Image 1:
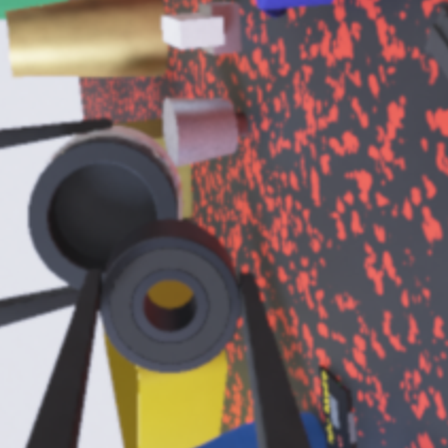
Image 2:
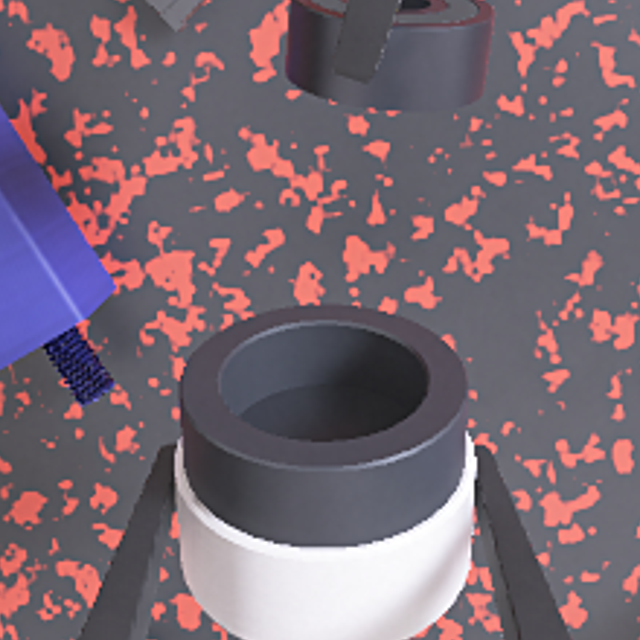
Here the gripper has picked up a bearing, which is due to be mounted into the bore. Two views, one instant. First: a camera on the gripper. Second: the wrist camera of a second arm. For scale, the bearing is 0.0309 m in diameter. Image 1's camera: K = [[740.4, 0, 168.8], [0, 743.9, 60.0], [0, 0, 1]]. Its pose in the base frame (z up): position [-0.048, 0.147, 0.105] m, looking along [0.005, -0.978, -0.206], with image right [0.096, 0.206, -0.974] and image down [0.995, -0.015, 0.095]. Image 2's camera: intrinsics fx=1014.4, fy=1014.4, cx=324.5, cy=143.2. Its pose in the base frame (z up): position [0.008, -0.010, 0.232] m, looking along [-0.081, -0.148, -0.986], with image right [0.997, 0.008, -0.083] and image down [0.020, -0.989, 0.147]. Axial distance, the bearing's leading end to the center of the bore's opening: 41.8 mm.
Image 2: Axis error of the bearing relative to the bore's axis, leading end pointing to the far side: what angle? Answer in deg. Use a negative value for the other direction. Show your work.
If it were straight, the bearing would be seen about 73° from end-on
It's seen about 72° from end-on
Its back end leans 73 - 72 = 1° to the near side, so its leading end points to the far side
Answer: 1
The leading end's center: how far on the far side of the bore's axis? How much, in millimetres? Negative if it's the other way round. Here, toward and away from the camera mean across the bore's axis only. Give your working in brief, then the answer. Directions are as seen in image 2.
Image 2: leading end at (384, 77), bore at (323, 375)
Image 1: leading end at (170, 283), bore at (102, 217)
Let g be the gap along the axis, d the offset away from image 2's camera, and s the offset to the right in image 2
s ≈ 9.3 mm
In image 2 it looks 44.9 mm out along the axis: 0.83 g + 0.55 d - 0.02 s = 44.9
In image 1 it looks 20.6 mm across the axis (right is positive): 0.85 d + 0.53 s = 20.6
Solving: g = 42.1 mm, d = 18.4 mm
Answer: 18.4
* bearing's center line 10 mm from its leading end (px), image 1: (170, 301)
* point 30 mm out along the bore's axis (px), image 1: (91, 243)
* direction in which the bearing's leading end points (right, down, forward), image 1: [0.01, -0.10, 1.00]
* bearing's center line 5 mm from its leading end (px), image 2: (387, 46)
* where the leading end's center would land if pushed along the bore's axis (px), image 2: (381, 313)
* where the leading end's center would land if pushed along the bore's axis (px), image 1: (170, 239)
